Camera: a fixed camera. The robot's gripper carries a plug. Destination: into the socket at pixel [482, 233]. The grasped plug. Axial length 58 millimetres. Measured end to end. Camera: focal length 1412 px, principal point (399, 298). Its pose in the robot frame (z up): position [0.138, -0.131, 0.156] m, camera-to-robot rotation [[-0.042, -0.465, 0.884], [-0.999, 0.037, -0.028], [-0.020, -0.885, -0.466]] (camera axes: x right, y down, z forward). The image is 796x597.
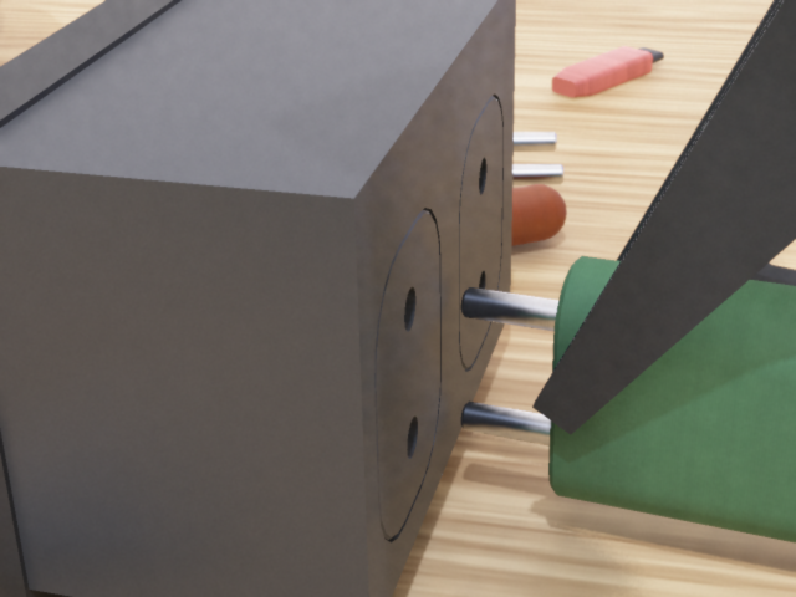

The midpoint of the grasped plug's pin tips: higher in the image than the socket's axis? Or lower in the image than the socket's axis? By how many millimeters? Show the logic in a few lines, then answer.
Tip at (464, 359), socket at (482, 233)
Gap along the axis ≈ 1.7 mm
Pushed straight in, it lands at (452, 358)
Its miss has a component of 127.2 px down in the image
Scale that way ≈ 6.69 px/mm
Offset = 127.2 / 6.69 = 19.0 mm
=> lower, 19.0 mm
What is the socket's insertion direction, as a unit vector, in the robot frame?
[0.30, 0.95, 0.00]
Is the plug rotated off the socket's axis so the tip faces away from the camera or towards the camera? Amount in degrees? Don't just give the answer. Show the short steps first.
If it were straight, the plug would be seen about 79° from end-on
It's seen about 74° from end-on
Its back end leans 79 - 74 = 5° towards the camera, so its tip points away from the camera
=> away, 5°
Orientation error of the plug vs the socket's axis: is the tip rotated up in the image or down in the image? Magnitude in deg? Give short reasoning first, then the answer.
Tip at (464, 359)
30 mm back along its center line: (671, 395)
If it were straight, that would be at (674, 384)
The difference has a component of 10.2 px down in the image
At about 7.19 px/mm, that's 10.2 / 7.19 = 1.4 mm
Its back end leans asin(1.4 / 30) = 3° that way, so its tip points up in the image
=> up, 3°
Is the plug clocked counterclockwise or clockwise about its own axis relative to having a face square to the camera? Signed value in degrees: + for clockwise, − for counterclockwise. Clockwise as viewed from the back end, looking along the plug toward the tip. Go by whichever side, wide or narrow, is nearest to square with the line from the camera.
-32
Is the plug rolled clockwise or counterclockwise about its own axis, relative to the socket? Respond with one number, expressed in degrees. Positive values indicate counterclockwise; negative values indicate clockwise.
0
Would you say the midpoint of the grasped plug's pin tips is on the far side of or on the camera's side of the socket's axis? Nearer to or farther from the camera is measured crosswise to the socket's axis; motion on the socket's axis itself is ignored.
camera's side
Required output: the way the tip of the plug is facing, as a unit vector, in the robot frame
[0.39, 0.92, 0.00]
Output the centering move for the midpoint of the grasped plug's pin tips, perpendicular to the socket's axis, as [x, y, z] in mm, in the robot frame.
[19.2, -6.0, 10.8]
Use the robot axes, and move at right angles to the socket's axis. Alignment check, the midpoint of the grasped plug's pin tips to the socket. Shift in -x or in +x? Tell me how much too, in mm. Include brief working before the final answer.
Move down in the image ≈ -19.0 mm, along [-0.45, 0.14, -0.88]
Move away from the camera ≈ 12.6 mm, along [0.84, -0.26, -0.47]
x: -19.0 × -0.45 + 12.6 × 0.84 = 19.1 mm
=> +x, 19.1 mm
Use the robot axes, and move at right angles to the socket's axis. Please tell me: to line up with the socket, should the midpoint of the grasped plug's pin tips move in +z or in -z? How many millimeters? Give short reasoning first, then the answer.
Move down in the image ≈ -19.0 mm, along [-0.45, 0.14, -0.88]
Move away from the camera ≈ 12.6 mm, along [0.84, -0.26, -0.47]
z: -19.0 × -0.88 + 12.6 × -0.47 = 10.8 mm
=> +z, 10.8 mm
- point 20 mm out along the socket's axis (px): (612, 245)
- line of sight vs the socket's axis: 79°
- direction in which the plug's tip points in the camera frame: [-0.94, -0.15, 0.32]
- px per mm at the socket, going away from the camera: 1.2
